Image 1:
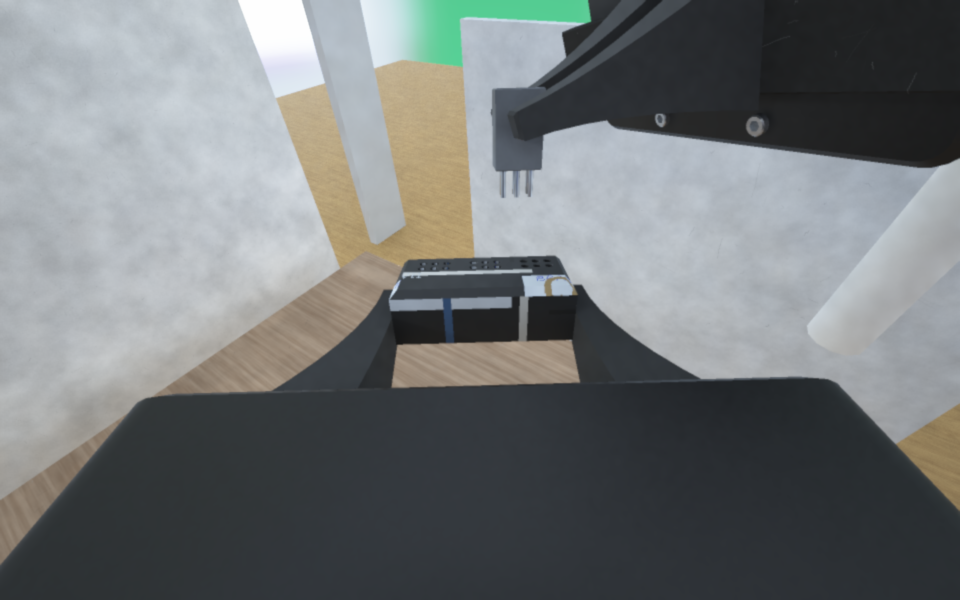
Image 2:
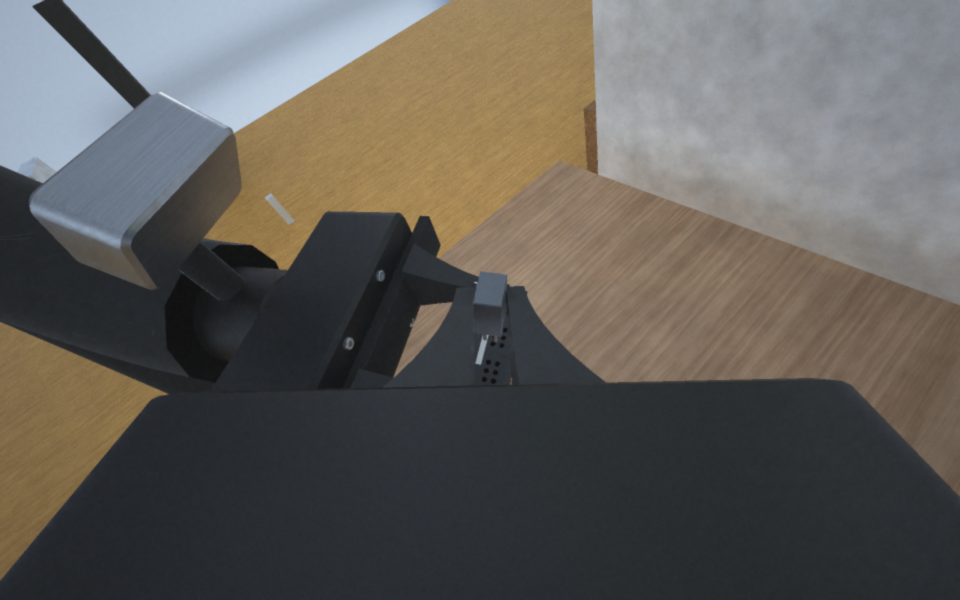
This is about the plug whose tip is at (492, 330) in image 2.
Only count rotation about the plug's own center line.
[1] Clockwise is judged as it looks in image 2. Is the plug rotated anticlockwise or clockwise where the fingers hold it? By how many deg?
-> 11° clockwise

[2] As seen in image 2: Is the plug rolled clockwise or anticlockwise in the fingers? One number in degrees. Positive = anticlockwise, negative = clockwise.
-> -11

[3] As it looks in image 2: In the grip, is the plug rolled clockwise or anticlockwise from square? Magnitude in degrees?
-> 11° clockwise

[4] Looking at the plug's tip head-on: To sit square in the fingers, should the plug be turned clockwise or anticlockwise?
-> clockwise
